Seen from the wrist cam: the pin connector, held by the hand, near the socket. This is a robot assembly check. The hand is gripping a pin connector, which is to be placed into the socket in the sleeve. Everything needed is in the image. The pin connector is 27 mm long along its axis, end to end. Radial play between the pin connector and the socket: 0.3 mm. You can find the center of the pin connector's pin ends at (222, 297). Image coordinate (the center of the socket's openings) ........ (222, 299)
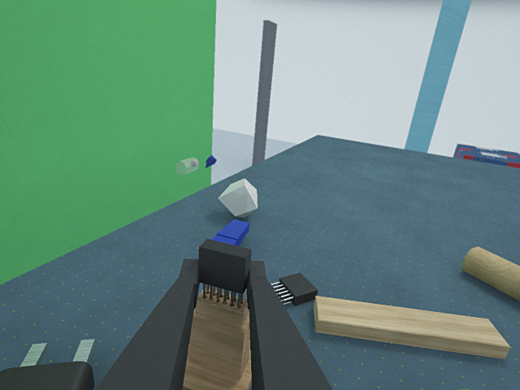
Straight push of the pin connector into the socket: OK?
Yes. It's lined up and straight, so slide it straight in.

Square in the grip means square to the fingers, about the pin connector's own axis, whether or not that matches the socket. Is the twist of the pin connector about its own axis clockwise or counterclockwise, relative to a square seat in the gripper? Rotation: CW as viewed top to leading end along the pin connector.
Clockwise

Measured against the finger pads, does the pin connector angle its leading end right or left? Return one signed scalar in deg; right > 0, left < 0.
0
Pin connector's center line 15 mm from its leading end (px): (224, 270)
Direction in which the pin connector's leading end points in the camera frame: [-0.09, 0.93, 0.36]
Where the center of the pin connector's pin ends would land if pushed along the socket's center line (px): (222, 299)
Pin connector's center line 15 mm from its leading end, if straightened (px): (224, 271)
